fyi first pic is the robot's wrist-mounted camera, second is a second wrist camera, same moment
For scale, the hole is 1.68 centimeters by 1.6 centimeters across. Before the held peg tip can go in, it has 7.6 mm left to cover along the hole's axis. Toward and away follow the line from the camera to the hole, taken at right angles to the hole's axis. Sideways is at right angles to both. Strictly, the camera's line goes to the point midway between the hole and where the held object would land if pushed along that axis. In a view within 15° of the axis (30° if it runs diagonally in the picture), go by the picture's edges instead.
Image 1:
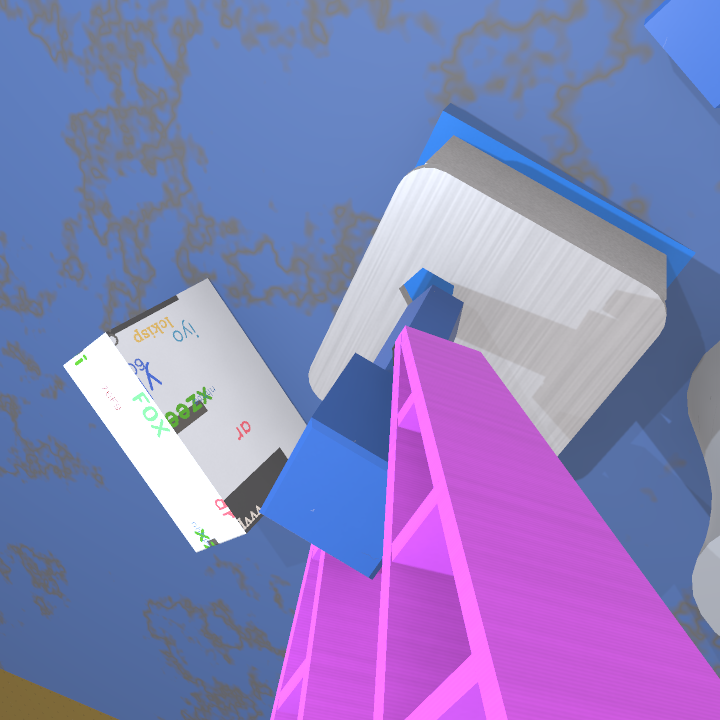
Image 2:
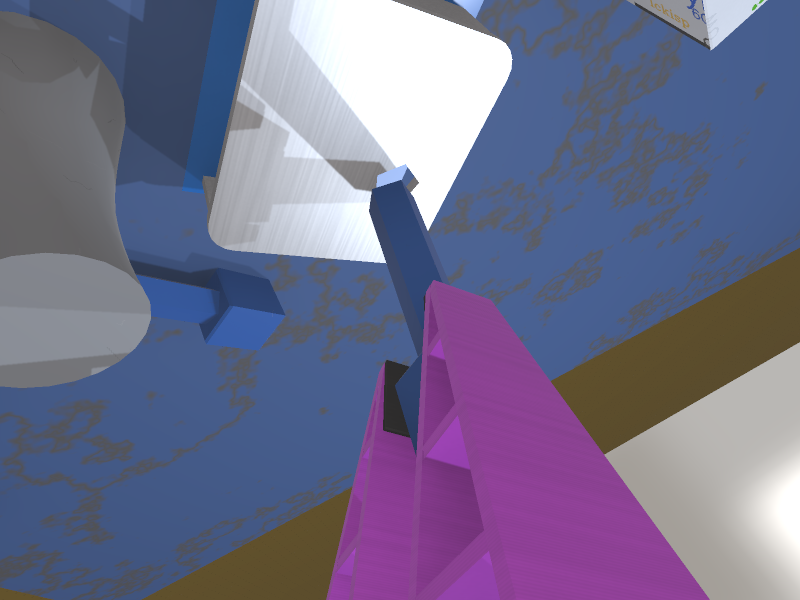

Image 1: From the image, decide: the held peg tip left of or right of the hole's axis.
right

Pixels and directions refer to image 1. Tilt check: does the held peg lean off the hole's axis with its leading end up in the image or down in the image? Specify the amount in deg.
down, 5 degrees

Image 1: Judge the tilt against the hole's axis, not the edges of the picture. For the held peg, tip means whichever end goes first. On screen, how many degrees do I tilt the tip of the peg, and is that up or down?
5°, up

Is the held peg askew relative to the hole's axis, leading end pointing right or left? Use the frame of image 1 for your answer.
left

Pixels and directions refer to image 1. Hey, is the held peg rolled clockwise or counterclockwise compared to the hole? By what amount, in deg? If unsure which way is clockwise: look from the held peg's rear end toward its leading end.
clockwise, 1 degree

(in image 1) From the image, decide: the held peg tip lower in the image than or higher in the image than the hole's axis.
lower

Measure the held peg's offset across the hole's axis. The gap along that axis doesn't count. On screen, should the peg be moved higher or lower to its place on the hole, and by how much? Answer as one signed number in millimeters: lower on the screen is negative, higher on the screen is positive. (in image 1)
+1 mm
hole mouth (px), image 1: (427,295)
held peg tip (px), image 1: (436,312)
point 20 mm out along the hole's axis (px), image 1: (407,326)
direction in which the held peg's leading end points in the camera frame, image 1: [0.26, -0.40, 0.88]
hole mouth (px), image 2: (395,185)
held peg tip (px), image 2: (390,199)
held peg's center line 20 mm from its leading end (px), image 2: (406,241)
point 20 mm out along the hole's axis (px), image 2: (416,220)
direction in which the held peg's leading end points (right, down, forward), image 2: [-0.26, -0.78, 0.57]
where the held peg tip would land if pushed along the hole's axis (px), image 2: (382,186)
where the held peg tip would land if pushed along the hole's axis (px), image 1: (443,301)

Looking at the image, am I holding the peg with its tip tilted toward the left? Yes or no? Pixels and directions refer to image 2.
No

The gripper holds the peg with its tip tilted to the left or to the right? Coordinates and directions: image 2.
The tip is tilted to the right.
